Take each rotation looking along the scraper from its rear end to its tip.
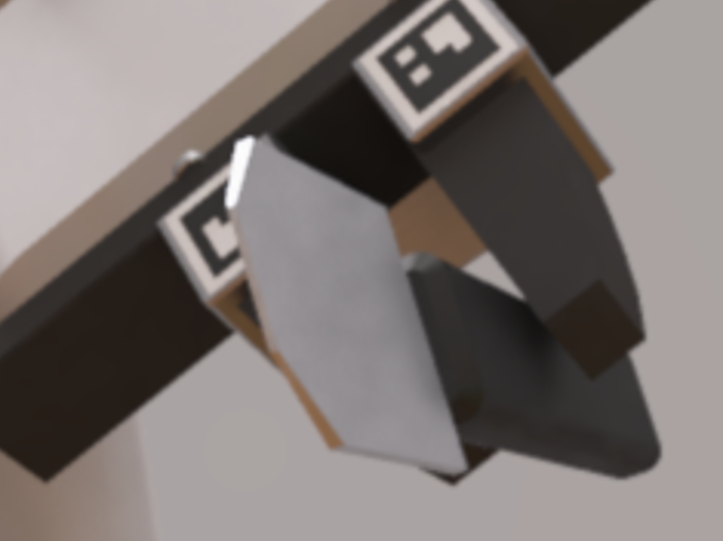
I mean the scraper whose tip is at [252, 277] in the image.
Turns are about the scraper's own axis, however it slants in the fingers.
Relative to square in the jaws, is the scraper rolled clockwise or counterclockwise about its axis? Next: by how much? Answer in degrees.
19° counterclockwise
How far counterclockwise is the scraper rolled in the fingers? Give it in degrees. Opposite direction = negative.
19
